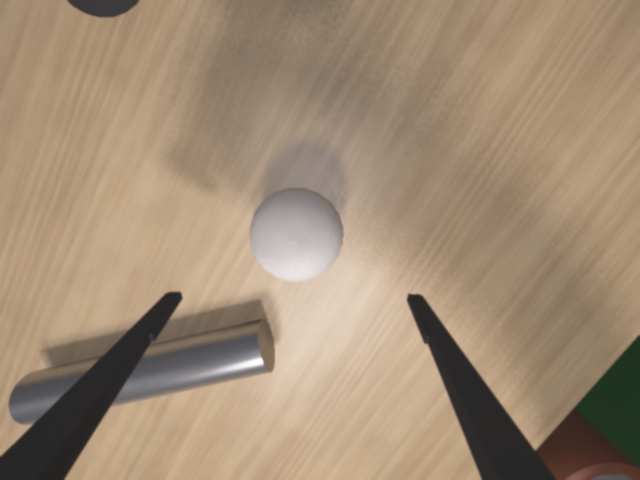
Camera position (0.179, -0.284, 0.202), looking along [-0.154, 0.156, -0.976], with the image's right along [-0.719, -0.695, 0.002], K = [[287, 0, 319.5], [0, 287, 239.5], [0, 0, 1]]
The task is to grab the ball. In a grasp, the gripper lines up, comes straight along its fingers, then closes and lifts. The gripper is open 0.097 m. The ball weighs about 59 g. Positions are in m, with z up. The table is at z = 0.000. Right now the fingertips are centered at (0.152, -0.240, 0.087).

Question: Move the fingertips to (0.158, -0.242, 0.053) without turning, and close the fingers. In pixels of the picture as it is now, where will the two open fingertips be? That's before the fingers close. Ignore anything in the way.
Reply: (204, 259) and (384, 261)

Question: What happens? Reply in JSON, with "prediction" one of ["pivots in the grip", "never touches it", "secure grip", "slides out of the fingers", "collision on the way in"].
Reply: {"prediction": "slides out of the fingers"}

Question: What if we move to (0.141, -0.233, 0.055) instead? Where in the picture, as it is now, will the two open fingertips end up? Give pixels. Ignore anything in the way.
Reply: (216, 290) and (393, 292)

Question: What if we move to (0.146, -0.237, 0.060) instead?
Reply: (211, 284) and (394, 286)
